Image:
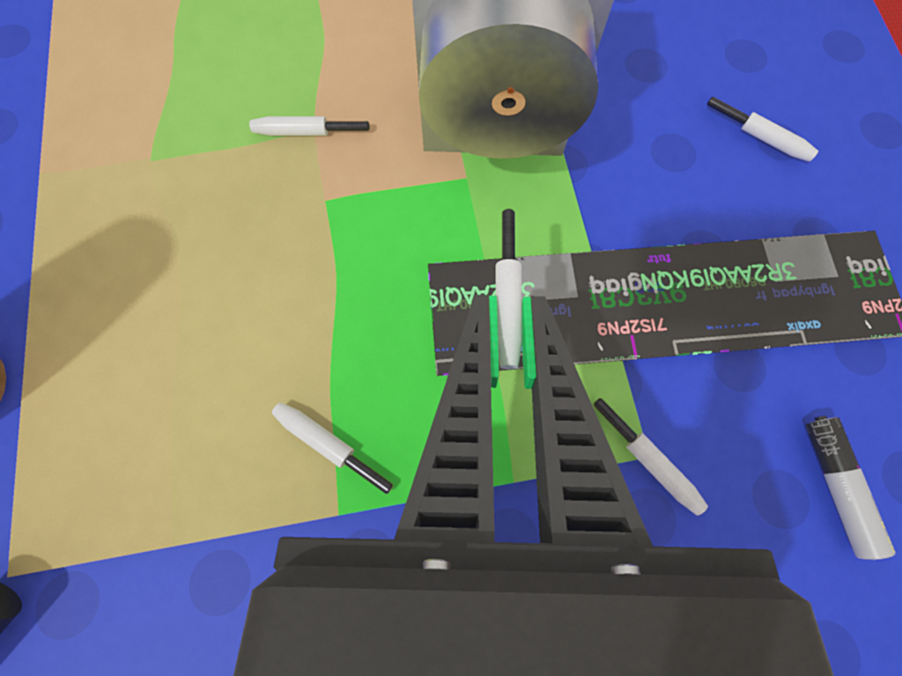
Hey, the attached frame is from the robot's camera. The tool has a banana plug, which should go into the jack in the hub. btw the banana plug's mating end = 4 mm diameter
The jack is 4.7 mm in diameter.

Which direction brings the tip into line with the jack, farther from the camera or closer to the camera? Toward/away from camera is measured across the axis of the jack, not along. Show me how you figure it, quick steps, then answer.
Tip at (508, 210), jack at (508, 103)
Gap along the axis ≈ 32.2 mm
Pushed straight in, it lands at (508, 122)
Its miss has a component of 19.1 px farther from the camera
Scale that way ≈ 2.32 px/mm
Offset = 19.1 / 2.32 = 8.2 mm
Answer: closer
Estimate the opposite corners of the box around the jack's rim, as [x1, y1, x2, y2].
[500, 97, 516, 108]
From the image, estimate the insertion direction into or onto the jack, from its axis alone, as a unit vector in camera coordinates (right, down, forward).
[0.03, -0.95, 0.30]
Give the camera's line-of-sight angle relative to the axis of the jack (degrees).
48
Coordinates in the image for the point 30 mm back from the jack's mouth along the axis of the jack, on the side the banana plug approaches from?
(508, 188)
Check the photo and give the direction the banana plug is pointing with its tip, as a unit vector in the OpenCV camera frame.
[0.03, -0.95, 0.31]
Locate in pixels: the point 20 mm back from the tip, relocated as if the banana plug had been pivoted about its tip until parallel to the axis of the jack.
(508, 271)
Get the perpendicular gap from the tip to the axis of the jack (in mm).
8.2
